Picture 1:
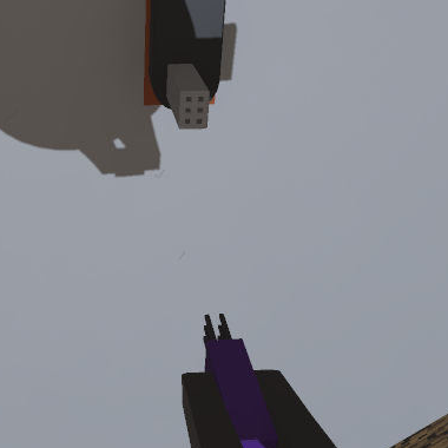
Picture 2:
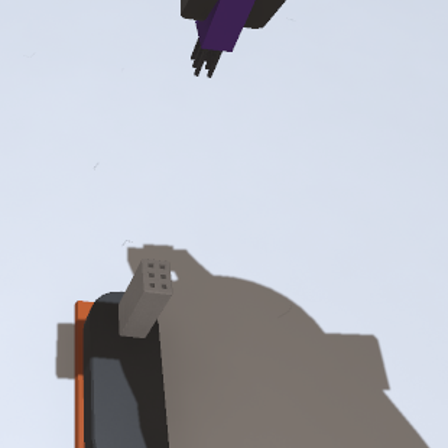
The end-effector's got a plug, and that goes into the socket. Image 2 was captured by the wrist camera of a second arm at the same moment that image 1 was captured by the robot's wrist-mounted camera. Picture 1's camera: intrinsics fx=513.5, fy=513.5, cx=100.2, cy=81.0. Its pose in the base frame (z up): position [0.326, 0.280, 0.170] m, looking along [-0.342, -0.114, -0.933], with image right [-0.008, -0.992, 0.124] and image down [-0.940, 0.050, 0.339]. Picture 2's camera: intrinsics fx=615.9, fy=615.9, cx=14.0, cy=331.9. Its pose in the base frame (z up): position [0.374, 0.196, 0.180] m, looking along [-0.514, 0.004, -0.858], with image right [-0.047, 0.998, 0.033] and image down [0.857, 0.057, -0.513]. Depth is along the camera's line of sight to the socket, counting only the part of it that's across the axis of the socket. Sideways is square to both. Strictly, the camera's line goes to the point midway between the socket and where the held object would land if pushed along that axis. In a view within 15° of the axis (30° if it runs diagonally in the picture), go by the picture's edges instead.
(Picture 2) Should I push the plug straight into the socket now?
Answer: No. Shift the plug 15.0 mm to the right and 36.7 mm nearer to the camera. Then guide it straight in.
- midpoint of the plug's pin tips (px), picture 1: [213, 326]
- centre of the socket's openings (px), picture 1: [194, 110]
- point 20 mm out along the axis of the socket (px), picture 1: [209, 141]
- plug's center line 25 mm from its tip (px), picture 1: [244, 430]
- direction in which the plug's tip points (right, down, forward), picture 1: [-0.05, -0.37, 0.93]
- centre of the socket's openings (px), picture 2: [157, 275]
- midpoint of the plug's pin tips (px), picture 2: [200, 67]
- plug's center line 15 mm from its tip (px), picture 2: [223, 12]
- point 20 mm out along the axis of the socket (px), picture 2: [183, 230]
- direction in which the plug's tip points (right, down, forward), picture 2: [-0.11, 0.54, 0.84]
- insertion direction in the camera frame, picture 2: [-0.13, 0.50, 0.85]
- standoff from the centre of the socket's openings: 40.1 mm
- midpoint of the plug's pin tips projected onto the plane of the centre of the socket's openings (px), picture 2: [151, 176]
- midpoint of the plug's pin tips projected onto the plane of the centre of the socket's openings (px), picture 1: [184, 226]
